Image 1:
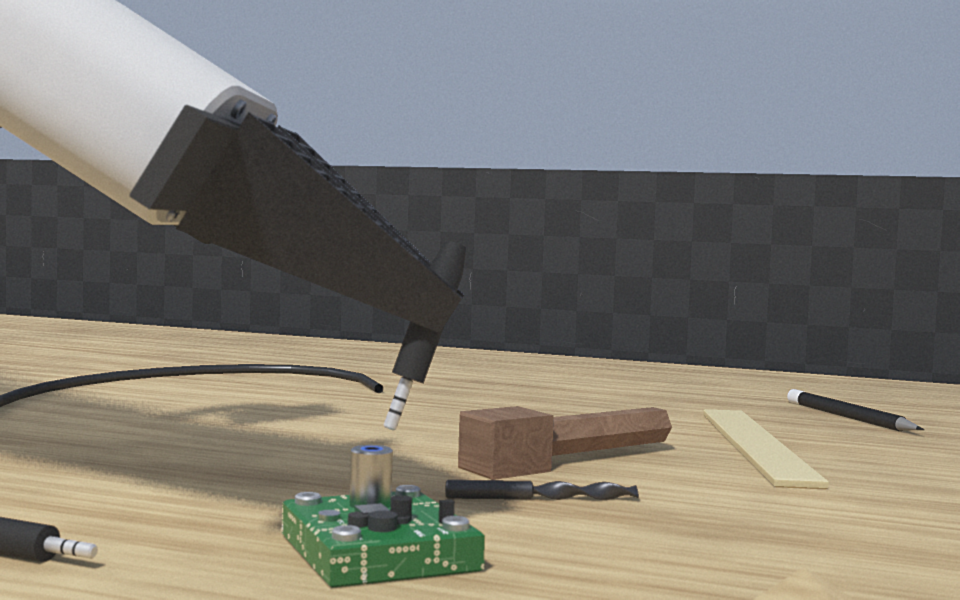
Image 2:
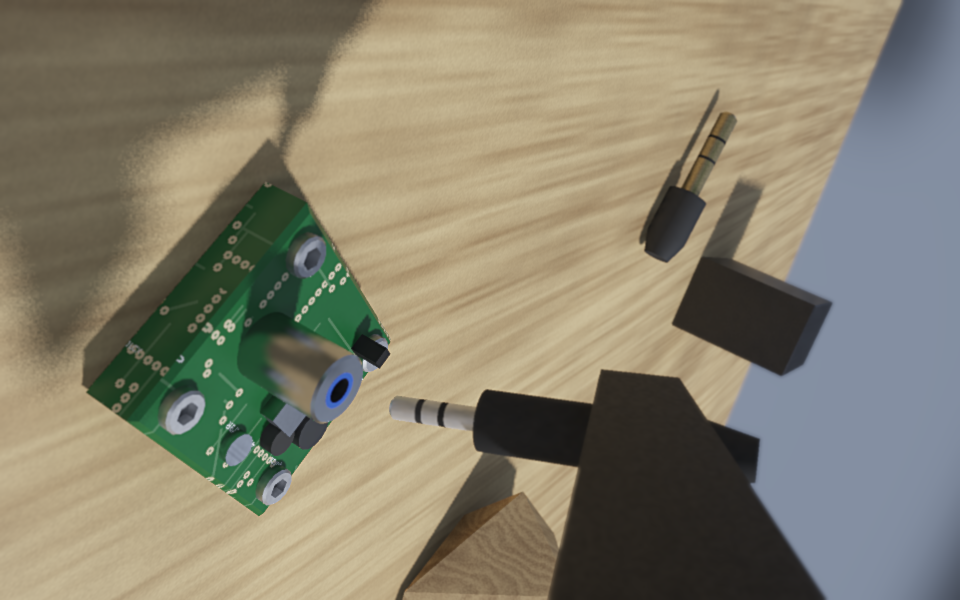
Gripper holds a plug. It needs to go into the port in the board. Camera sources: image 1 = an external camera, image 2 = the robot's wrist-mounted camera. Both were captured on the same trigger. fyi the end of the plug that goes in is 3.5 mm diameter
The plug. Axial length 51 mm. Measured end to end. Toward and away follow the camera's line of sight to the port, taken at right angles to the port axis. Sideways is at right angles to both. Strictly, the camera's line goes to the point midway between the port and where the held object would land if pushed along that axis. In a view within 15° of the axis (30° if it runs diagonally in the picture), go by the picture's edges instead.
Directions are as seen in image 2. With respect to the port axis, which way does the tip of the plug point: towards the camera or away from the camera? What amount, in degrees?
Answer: Towards, 2 degrees
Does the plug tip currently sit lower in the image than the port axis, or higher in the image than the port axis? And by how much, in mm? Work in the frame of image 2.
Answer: Higher, 1.9 mm
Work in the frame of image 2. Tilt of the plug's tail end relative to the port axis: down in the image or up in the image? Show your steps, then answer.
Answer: Tip at (392, 407)
50 mm back along its center line: (746, 459)
If it were straight, that would be at (704, 593)
The difference has a component of 138.3 px up in the image
At about 7.91 px/mm, that's 138.3 / 7.91 = 17.5 mm
Its tail end leans asin(17.5 / 50) = 20° that way, so its tip points down in the image
Answer: Up
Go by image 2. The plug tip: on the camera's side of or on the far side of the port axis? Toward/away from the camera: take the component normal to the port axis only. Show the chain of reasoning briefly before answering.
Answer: Image 2: tip at (392, 407), port at (339, 390)
Image 1: tip at (389, 429), port at (371, 448)
Let g be the gap along the axis, d the offset away from image 2's camera, and s the offset downward in image 2
s ≈ -1.9 mm
In image 2 it looks 7.9 mm out along the axis: 0.87 g + 0.49 d = 7.9
In image 1 it looks 5.1 mm out along the axis: 0.98 g - 0.18 d - 0.1 s = 5.1
Solving: g = 6.0 mm, d = 5.4 mm
Answer: Far side
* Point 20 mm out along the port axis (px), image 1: (374, 373)
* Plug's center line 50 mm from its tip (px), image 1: (454, 249)
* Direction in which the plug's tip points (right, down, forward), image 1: [-0.33, 0.94, -0.11]
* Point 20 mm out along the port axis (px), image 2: (450, 457)
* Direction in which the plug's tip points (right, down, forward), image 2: [-0.94, -0.10, 0.31]
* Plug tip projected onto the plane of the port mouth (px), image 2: (361, 388)
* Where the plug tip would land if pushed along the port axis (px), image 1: (388, 452)
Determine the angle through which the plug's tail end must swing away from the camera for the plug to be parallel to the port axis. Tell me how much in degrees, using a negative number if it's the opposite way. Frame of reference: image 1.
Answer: -9
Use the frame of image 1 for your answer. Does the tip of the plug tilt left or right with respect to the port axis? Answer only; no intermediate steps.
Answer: Left
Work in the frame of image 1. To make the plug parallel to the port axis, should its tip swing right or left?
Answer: Right
